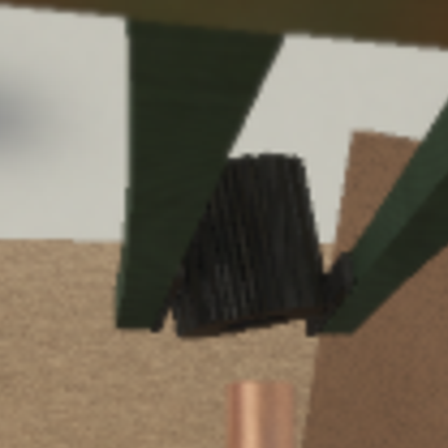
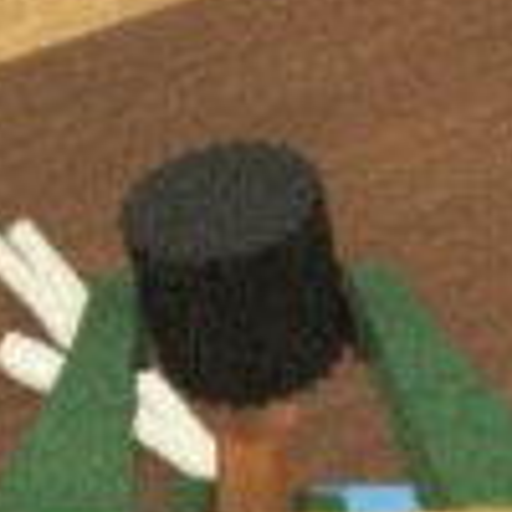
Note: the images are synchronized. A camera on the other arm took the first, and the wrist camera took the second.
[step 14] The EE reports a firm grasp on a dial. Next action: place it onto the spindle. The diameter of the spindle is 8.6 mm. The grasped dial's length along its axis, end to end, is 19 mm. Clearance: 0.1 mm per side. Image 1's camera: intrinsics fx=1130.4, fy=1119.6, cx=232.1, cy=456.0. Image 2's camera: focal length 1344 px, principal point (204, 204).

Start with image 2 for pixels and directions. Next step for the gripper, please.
Swing the dial's back end 10 degrees right, pivoting on its leading end. Move the dial 2 mm to the near side. Then slide it straight on.
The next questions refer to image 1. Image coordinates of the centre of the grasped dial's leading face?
(254, 322)
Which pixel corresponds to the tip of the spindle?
(259, 385)
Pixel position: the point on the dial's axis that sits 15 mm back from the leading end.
(232, 208)
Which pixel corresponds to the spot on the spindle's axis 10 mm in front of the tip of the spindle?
(258, 307)
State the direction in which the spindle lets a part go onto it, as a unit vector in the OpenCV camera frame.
[0.02, 1.00, -0.05]
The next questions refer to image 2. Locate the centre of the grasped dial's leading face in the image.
(254, 342)
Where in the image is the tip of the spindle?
(255, 413)
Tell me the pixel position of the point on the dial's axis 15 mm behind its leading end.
(227, 230)
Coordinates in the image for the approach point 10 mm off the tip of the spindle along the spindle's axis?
(256, 342)
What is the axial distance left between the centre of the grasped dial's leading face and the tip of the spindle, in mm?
8 mm
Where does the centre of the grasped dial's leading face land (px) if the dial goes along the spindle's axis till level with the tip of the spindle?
(254, 401)
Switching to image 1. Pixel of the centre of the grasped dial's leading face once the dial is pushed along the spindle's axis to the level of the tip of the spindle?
(255, 386)
